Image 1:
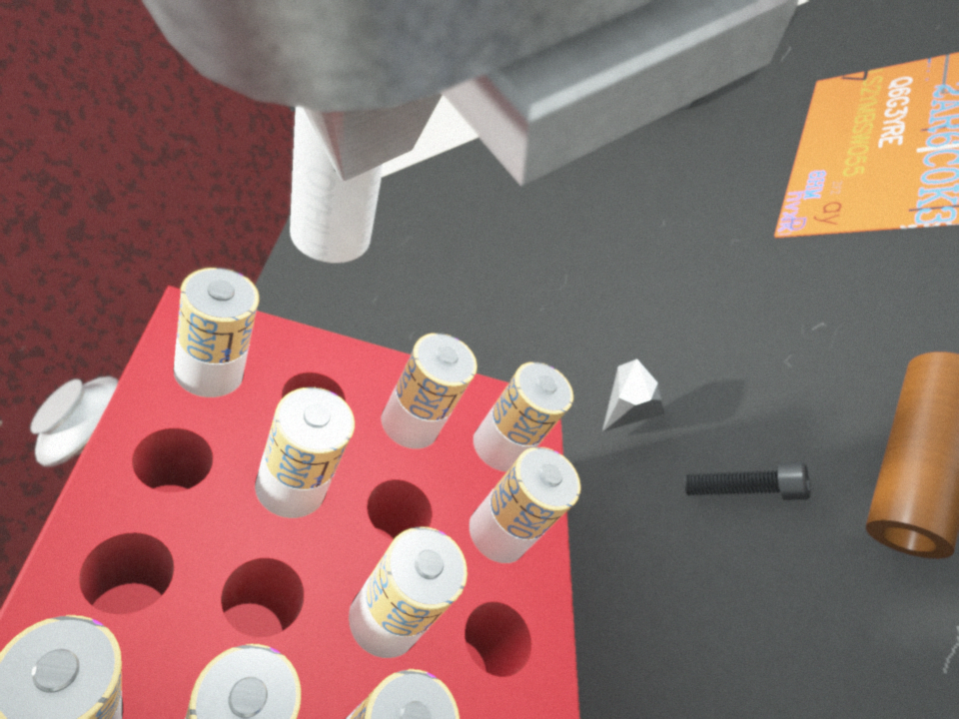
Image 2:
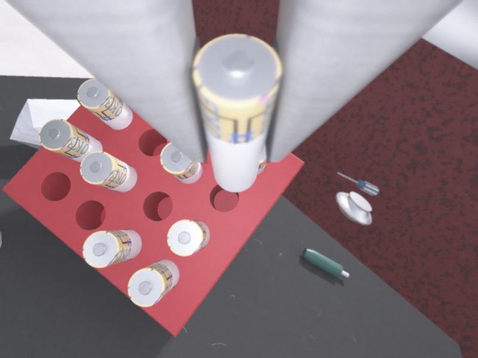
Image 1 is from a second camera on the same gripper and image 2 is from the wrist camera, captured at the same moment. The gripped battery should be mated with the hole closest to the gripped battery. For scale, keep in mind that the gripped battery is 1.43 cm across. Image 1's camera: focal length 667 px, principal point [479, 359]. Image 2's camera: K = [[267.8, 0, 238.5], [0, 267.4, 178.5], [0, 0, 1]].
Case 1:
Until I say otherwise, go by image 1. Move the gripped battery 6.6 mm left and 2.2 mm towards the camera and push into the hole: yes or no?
No. That move goes the wrong way. Swing the gripped battery's tail end 7° right and 5° away from the camera, pivoting on its leading end. Move the gripped battery 6.6 mm right and 2.2 mm towards the camera. Then guide it straight in.

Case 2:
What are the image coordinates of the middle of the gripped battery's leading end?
[330, 235]

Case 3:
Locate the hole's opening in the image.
[314, 397]

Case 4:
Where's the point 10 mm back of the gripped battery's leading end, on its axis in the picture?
[335, 193]

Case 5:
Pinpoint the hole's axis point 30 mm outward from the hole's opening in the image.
[343, 311]

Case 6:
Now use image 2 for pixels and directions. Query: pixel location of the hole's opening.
[224, 197]

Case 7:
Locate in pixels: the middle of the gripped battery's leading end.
[235, 172]

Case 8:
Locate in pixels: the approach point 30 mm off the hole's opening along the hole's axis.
[220, 189]

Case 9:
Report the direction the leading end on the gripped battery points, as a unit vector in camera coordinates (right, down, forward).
[-0.02, 0.31, 0.95]

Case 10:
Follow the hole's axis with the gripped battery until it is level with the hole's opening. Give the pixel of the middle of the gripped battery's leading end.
[236, 190]

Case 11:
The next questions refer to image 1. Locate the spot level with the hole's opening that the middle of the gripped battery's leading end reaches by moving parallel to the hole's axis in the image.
[288, 382]

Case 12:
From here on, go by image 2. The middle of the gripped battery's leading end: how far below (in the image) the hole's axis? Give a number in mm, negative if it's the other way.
-3.8

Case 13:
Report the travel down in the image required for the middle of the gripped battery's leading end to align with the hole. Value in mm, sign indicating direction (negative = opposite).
3.8

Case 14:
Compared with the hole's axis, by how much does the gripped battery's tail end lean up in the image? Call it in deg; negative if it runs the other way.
8

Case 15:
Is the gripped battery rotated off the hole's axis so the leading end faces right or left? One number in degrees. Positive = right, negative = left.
-1
